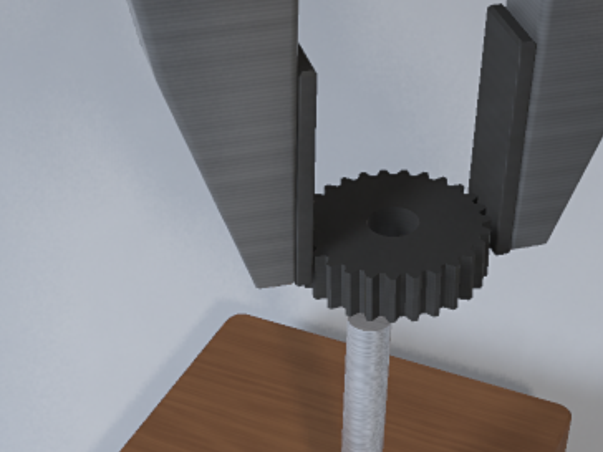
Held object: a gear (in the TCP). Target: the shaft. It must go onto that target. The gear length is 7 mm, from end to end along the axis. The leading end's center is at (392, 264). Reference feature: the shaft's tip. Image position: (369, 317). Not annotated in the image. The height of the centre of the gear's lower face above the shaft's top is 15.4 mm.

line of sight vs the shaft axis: 53 degrees
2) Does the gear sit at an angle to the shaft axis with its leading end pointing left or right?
right
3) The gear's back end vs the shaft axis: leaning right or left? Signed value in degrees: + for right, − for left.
-2
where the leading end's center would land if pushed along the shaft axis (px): (386, 347)
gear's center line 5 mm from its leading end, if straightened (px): (394, 235)
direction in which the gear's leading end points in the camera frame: [0.06, 0.74, 0.67]
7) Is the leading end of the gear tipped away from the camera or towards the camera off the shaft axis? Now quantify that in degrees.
1 degree away
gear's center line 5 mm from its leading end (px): (393, 236)
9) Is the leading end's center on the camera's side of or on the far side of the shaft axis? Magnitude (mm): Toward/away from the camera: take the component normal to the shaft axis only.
7 mm to the camera's side
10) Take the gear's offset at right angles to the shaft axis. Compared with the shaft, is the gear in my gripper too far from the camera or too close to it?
It's too close to the camera.
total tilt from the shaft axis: 2 degrees
